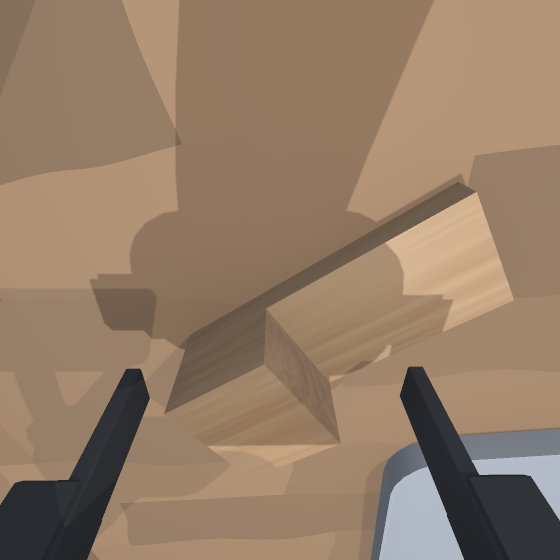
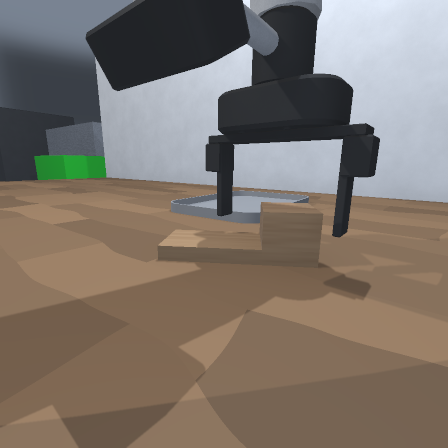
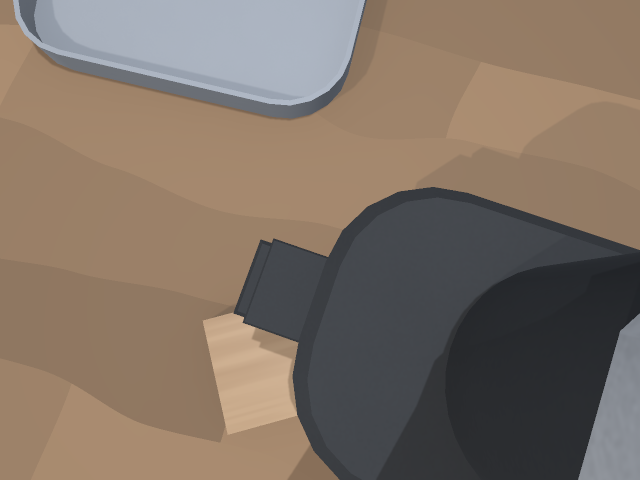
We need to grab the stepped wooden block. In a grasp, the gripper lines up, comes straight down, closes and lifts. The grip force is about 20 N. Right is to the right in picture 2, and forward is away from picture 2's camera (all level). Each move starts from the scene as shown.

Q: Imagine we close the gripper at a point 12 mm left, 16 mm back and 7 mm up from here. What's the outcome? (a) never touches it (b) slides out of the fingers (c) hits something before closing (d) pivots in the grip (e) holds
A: b

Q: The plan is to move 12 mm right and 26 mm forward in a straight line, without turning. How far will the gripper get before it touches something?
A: All the way

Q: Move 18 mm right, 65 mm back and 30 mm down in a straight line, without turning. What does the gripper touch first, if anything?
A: The stepped wooden block
